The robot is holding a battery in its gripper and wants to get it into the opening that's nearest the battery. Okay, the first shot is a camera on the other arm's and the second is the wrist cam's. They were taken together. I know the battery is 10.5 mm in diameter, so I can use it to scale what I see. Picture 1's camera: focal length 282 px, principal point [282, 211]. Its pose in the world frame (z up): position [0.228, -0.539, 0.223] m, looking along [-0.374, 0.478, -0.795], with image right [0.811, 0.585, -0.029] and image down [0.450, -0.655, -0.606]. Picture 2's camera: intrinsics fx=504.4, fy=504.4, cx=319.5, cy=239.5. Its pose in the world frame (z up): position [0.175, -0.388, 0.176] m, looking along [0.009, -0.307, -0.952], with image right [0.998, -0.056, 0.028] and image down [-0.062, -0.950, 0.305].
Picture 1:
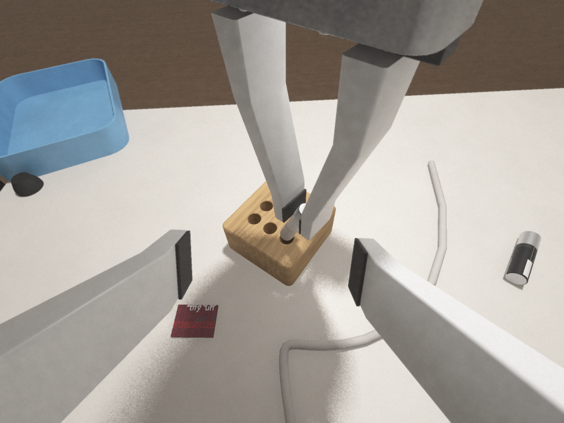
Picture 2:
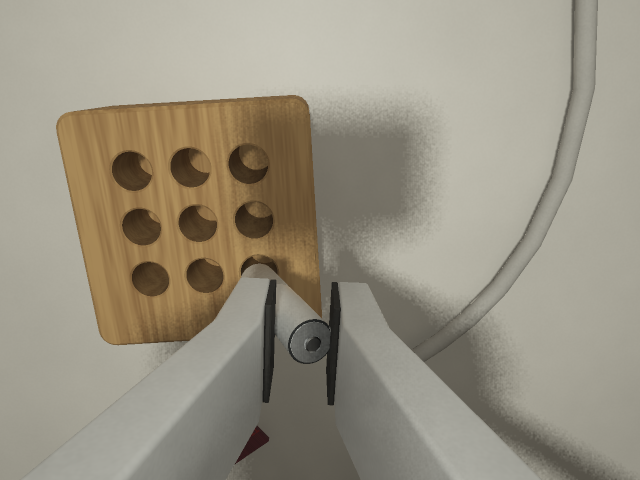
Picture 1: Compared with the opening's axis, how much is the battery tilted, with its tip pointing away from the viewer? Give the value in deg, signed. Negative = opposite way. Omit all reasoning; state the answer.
11
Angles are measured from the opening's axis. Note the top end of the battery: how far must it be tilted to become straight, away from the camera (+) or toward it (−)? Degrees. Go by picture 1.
11°
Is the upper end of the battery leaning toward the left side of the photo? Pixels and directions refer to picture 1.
No
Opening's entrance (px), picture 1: [286, 237]
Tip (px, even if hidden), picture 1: [286, 234]
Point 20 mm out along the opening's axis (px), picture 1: [286, 223]
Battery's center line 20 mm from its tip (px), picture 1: [294, 224]
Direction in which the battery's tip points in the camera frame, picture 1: [-0.28, 0.43, 0.86]
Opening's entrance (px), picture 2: [259, 273]
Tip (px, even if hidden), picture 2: [257, 280]
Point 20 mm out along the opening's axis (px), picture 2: [252, 300]
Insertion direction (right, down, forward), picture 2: [-0.03, -0.31, 0.95]
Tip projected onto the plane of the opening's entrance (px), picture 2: [259, 273]
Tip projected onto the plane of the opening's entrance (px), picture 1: [286, 237]
